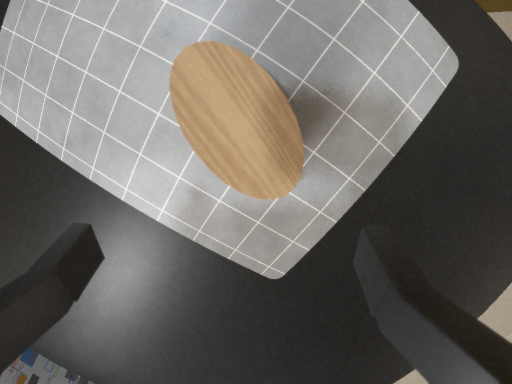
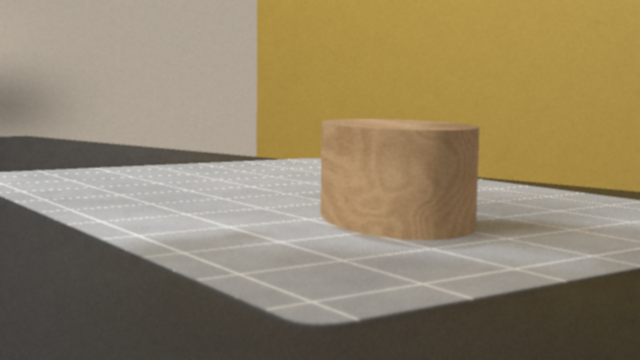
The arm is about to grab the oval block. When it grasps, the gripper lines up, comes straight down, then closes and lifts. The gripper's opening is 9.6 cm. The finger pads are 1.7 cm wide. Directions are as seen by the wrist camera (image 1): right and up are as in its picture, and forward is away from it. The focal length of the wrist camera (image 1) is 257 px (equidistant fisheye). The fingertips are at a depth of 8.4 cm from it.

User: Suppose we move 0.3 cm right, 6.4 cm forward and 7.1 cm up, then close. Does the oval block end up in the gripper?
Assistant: Yes

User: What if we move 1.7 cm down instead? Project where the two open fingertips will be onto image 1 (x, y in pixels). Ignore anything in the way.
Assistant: [102, 283] and [353, 291]

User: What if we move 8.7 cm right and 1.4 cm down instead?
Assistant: [329, 284] and [502, 256]
